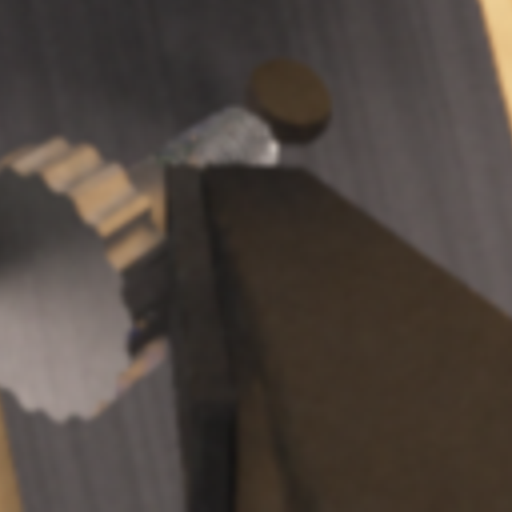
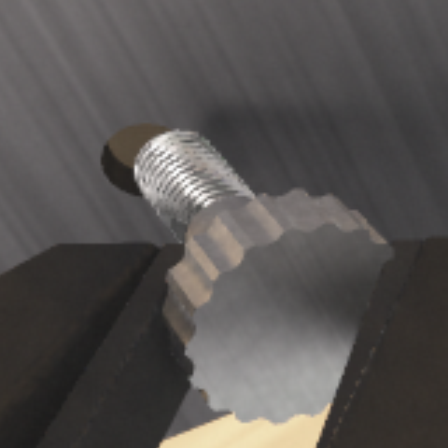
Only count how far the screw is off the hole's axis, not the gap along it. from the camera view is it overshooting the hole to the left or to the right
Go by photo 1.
to the left

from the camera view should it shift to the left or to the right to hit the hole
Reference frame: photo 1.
to the right

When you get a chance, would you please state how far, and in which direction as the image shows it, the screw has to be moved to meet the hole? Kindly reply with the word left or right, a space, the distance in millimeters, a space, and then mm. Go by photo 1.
right 1.9 mm

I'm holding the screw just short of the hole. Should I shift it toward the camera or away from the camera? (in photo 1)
I should shift it toward the camera.

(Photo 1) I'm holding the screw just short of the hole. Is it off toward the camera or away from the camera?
It's off away from the camera.

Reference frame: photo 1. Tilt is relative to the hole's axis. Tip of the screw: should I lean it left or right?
Left.

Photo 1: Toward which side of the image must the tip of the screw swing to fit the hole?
Left
